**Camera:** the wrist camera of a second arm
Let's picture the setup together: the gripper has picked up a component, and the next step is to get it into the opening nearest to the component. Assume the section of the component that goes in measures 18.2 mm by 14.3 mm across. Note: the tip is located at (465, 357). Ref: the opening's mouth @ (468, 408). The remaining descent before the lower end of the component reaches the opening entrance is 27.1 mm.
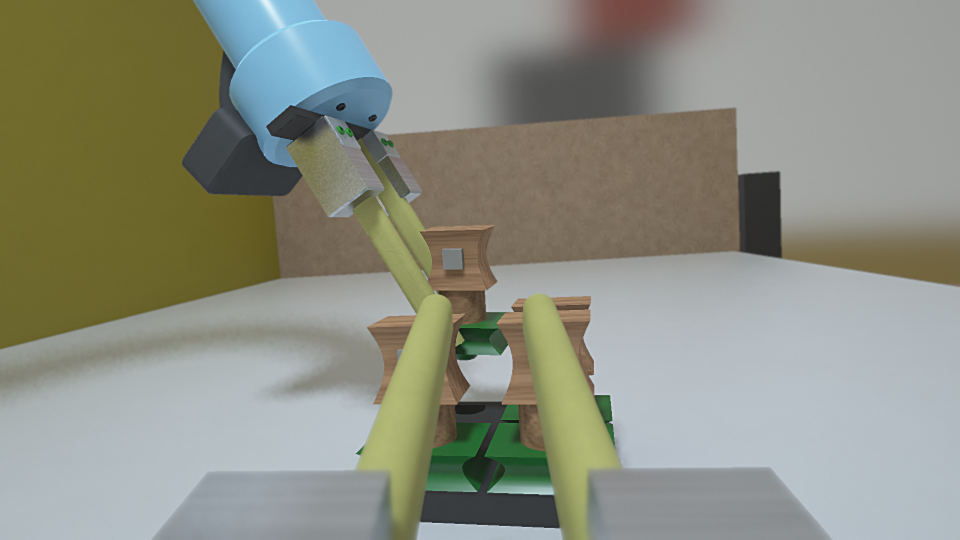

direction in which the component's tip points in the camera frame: [0.05, 0.99, 0.16]
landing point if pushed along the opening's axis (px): (469, 407)
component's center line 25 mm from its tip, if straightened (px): (462, 309)
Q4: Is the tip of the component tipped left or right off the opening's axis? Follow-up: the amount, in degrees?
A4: 1° left
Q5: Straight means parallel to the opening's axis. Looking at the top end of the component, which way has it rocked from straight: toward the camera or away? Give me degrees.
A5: Toward the camera, 4°
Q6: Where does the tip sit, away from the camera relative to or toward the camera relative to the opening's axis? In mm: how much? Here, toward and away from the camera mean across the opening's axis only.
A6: 1.7 mm away
